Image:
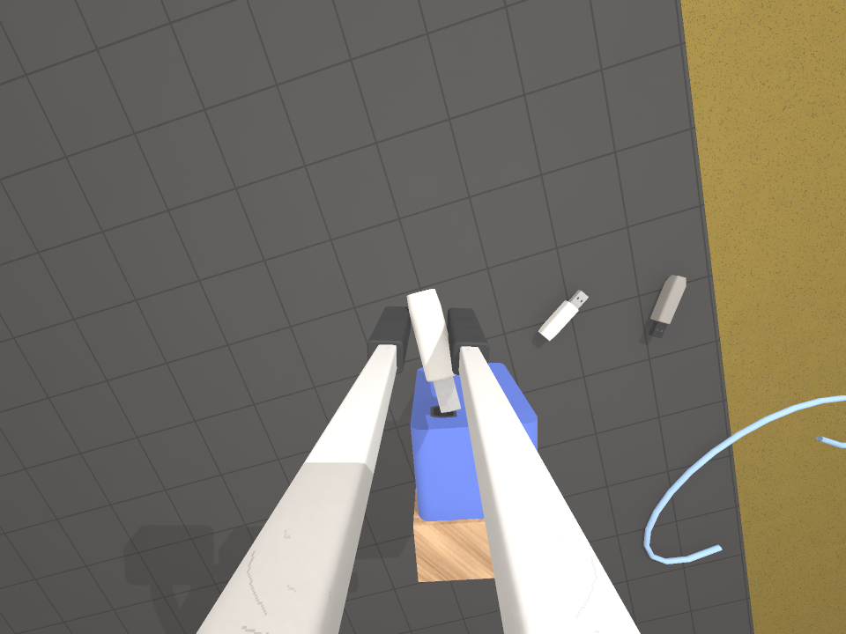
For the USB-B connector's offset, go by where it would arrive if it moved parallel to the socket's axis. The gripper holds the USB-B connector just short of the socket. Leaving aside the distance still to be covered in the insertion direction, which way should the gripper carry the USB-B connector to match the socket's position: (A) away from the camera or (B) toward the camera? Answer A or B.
A

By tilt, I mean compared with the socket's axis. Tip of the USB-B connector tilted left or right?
Right

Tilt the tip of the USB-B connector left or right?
Left

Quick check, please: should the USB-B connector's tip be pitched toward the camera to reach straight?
No

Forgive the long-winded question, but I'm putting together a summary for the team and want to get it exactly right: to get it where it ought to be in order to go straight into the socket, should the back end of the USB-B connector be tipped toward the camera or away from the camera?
Toward

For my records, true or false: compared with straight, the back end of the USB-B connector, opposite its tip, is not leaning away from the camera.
False

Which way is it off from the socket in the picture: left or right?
Right

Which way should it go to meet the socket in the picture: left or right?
Left

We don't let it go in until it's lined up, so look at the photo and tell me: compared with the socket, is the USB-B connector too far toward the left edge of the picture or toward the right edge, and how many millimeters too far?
Toward the right edge, 2.9 mm
